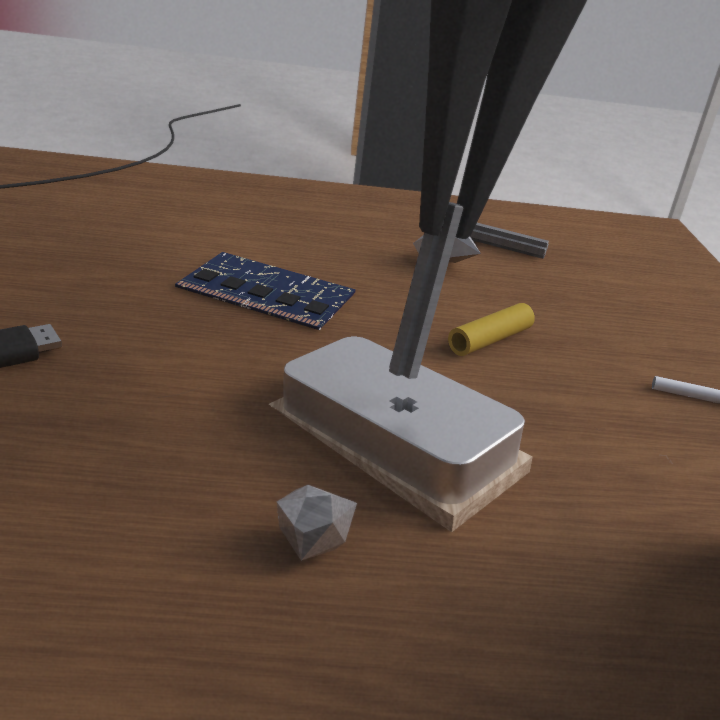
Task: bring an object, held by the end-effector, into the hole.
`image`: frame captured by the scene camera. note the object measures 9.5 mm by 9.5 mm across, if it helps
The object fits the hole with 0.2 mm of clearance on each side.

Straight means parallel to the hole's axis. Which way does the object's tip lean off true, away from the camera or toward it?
Toward
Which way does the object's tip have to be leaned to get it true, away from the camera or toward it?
Away
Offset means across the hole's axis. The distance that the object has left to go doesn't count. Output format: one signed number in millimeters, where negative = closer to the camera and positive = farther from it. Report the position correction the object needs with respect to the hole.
1.1
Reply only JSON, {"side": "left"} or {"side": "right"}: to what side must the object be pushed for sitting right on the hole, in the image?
{"side": "right"}
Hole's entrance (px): [403, 404]
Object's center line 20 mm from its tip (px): [418, 315]
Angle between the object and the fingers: 0.0°
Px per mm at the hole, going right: 3.0
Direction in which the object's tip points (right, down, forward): [-0.23, 0.93, 0.27]
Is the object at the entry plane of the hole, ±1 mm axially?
No
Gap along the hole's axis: 12.5 mm
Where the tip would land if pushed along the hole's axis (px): [399, 405]
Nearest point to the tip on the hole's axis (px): [407, 372]
